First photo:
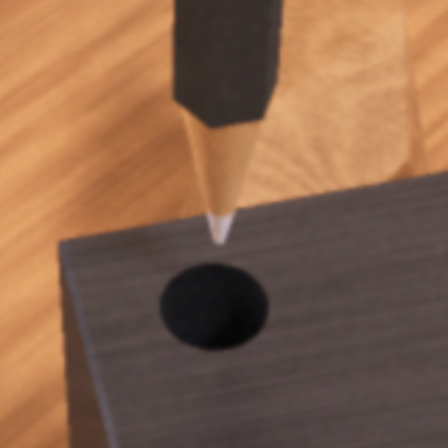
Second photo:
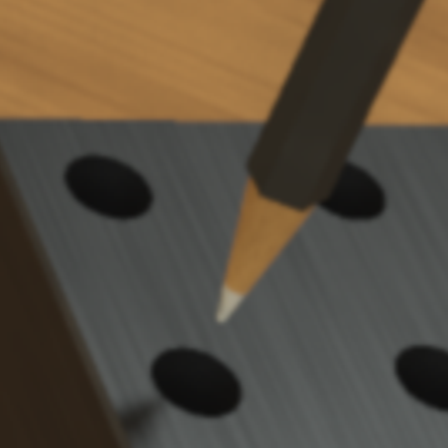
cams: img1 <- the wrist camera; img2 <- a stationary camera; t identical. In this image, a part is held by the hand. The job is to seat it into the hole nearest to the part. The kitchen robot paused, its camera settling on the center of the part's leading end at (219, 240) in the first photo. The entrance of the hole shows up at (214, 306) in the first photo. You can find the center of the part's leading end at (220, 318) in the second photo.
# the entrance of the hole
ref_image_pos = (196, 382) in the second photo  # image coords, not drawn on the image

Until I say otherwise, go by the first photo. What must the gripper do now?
Shift the part 0.6 mm toward the viewer. Then push it straight in.
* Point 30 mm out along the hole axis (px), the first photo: (222, 102)
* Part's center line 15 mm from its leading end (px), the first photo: (223, 136)
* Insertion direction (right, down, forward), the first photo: [0.01, 0.55, 0.83]
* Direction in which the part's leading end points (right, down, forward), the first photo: [0.01, 0.55, 0.83]
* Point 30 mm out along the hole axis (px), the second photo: (288, 190)
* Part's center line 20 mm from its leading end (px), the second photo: (283, 189)
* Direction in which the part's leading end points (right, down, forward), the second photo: [-0.34, 0.67, 0.66]
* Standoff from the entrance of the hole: 9.9 mm
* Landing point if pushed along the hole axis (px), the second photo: (191, 380)
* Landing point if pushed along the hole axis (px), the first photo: (216, 302)
